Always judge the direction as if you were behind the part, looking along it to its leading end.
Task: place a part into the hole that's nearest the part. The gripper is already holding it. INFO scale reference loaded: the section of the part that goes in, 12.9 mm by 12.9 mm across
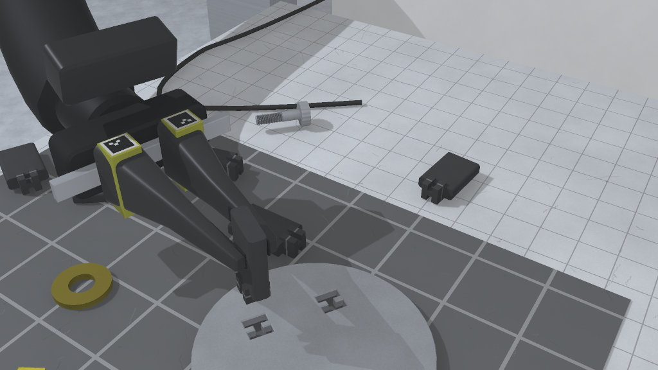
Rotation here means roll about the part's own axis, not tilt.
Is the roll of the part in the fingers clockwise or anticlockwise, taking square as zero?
Clockwise
